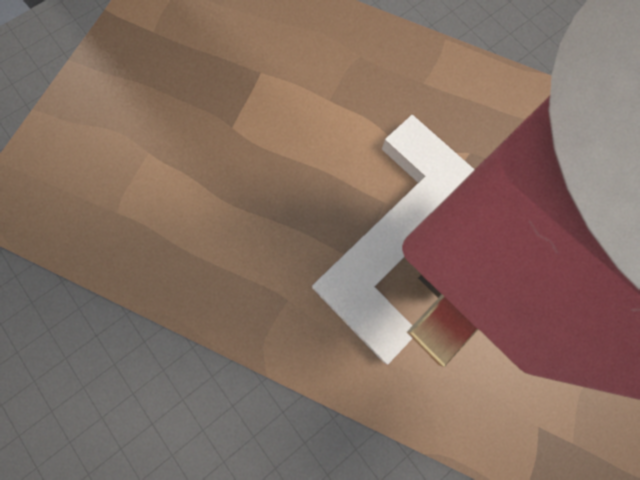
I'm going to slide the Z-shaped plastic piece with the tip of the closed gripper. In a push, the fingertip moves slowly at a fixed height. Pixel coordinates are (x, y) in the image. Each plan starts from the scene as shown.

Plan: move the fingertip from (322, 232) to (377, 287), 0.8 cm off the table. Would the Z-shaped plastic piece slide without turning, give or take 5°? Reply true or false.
false

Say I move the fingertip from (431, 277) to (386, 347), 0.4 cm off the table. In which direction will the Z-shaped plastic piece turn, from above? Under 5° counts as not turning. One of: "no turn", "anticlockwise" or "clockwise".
clockwise

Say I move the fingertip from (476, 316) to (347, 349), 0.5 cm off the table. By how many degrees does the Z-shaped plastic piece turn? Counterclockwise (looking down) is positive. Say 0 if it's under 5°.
-31

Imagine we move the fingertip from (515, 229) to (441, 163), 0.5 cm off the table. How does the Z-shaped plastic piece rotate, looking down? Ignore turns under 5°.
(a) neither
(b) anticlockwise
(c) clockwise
b

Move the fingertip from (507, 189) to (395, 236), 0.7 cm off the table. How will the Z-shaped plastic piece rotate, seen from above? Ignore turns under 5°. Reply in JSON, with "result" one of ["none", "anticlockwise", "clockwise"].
{"result": "anticlockwise"}

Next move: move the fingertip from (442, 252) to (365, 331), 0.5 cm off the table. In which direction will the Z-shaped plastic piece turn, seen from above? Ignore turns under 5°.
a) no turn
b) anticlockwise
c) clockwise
c

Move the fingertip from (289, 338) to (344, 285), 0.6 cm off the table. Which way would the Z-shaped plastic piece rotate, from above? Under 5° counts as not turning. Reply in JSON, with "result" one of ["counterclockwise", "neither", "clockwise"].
{"result": "neither"}

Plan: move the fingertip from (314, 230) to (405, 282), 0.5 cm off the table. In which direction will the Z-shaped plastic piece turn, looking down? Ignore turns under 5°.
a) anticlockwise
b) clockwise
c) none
a

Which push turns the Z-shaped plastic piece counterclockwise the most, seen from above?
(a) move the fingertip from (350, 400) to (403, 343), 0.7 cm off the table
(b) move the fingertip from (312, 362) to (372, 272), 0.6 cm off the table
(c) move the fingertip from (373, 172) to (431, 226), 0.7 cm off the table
(a)
